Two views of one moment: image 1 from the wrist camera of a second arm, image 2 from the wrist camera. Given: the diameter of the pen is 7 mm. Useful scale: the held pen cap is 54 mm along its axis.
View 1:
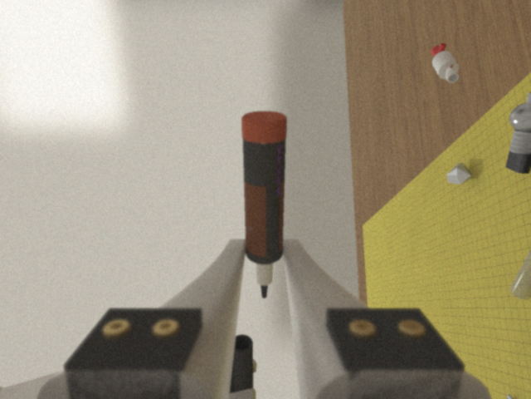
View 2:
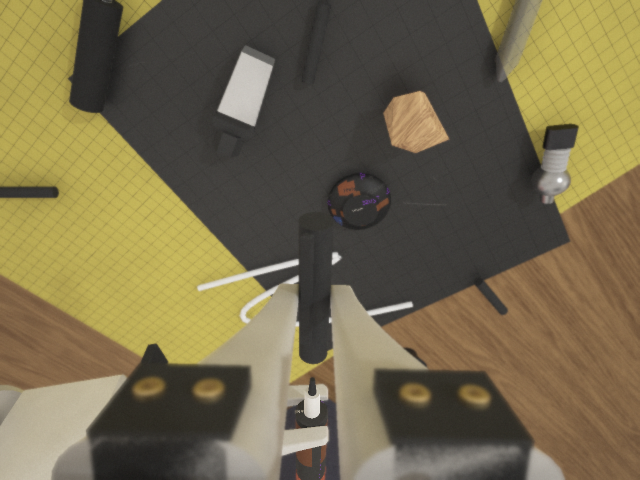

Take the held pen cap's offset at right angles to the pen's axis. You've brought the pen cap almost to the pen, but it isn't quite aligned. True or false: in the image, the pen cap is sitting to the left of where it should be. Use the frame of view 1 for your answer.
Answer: True
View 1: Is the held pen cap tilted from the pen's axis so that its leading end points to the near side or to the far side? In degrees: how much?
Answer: near side, 0.2°
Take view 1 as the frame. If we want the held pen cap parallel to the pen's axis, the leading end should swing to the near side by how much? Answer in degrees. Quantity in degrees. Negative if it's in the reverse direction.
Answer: -0.2
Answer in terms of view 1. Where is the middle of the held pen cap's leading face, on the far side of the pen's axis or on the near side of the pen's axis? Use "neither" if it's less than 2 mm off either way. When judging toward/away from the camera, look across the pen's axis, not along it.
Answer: neither
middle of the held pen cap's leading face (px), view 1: (241, 342)
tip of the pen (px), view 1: (264, 296)
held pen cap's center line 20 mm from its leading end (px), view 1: (242, 373)
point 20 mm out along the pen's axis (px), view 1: (264, 332)
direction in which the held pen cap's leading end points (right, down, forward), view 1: [0.00, -0.88, -0.47]
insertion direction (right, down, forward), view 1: [0.00, -0.89, -0.46]
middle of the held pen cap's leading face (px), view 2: (313, 353)
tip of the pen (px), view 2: (312, 379)
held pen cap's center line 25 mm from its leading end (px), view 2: (314, 299)
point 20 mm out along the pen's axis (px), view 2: (313, 344)
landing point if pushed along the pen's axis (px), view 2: (312, 400)
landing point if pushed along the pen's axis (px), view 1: (239, 296)
